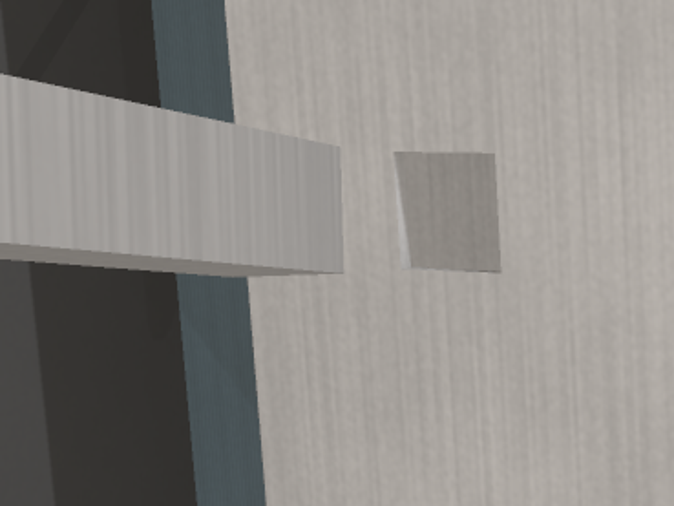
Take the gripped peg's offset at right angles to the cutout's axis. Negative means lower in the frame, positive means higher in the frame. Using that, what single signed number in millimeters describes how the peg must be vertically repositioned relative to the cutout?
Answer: -2 mm
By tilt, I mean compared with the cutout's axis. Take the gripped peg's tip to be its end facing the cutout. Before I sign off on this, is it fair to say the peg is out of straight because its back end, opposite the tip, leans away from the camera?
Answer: No
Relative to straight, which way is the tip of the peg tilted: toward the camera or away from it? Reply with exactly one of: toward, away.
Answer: away
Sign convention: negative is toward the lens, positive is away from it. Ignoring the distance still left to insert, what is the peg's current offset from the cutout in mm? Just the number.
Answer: -5
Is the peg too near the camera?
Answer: Yes
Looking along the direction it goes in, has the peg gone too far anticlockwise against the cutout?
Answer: Yes
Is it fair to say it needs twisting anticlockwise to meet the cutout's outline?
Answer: No
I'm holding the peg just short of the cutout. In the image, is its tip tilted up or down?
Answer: Down
